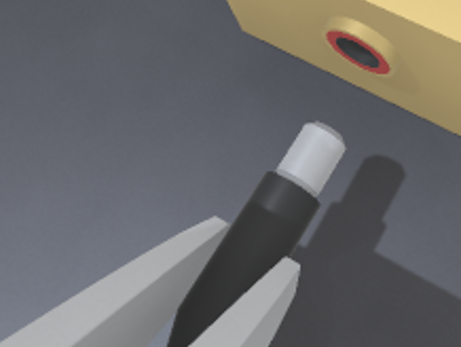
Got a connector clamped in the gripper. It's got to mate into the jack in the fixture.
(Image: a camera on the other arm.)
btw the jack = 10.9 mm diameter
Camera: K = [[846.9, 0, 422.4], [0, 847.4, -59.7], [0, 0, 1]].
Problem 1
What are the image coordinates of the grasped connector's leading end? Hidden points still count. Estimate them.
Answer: [328, 131]
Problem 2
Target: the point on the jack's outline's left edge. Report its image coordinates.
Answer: [335, 39]
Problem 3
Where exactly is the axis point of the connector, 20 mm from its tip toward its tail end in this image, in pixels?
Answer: [276, 215]
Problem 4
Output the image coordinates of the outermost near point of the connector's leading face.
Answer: [331, 127]
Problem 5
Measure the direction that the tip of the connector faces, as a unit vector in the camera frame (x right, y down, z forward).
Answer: [0.47, -0.74, 0.48]
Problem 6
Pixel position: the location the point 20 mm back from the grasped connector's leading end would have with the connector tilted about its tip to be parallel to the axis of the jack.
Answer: [277, 216]
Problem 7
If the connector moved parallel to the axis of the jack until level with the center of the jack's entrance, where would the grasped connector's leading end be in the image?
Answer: [364, 73]
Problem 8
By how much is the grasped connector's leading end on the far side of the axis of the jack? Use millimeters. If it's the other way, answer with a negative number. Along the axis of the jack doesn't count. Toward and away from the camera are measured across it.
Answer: 10
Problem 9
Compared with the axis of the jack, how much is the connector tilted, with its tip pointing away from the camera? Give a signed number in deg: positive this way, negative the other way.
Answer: 1
